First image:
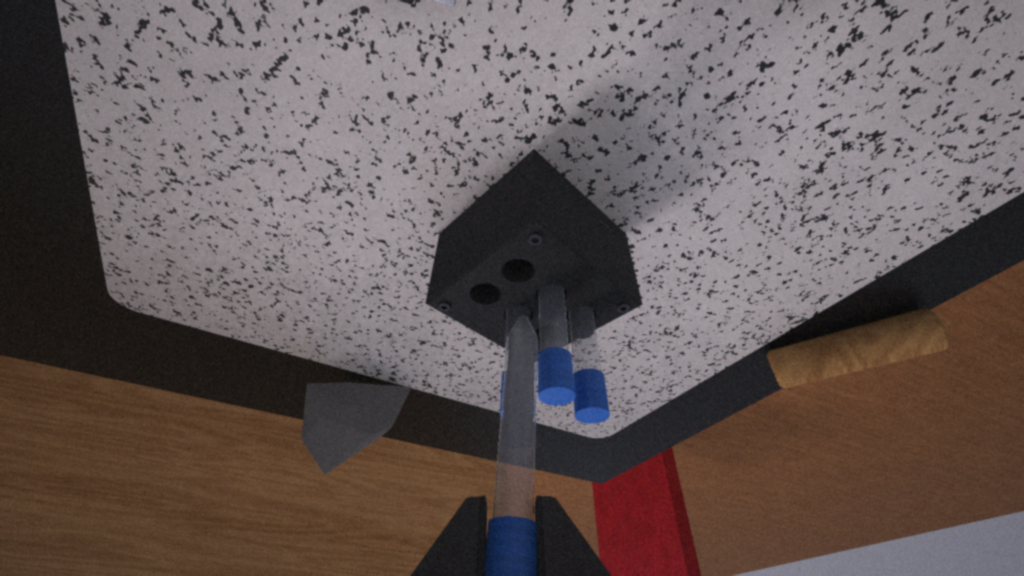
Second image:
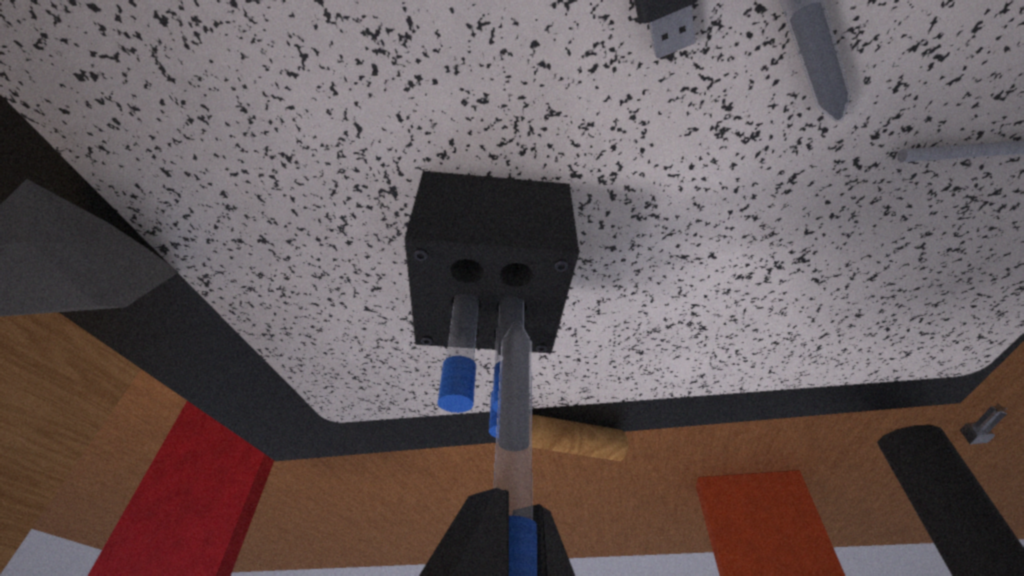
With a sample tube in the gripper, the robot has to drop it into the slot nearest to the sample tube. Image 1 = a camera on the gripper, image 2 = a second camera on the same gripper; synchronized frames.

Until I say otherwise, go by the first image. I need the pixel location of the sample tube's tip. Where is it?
(523, 317)
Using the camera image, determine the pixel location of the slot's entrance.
(518, 271)
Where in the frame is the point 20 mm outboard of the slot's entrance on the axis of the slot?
(517, 314)
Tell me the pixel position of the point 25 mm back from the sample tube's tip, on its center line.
(520, 383)
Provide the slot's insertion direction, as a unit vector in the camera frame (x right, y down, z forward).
[0.02, -0.73, 0.68]
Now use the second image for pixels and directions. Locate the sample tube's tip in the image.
(517, 322)
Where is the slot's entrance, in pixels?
(516, 275)
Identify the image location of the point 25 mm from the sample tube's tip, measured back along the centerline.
(515, 386)
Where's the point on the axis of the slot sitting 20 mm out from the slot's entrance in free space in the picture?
(516, 317)
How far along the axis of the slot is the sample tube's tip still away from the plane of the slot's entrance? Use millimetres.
20.4 mm
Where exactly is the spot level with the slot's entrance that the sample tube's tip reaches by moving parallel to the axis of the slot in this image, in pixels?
(517, 279)
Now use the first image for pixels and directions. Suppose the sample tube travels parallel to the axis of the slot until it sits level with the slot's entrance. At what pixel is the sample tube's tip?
(523, 273)
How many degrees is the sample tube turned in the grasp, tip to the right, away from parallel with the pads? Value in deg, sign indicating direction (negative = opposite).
3.4
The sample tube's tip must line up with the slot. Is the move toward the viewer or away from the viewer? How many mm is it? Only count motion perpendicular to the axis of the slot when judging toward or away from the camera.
1.2 mm toward
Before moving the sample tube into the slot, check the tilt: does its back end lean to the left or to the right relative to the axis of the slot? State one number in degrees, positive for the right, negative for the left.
-2.1
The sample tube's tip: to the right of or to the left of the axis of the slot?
right
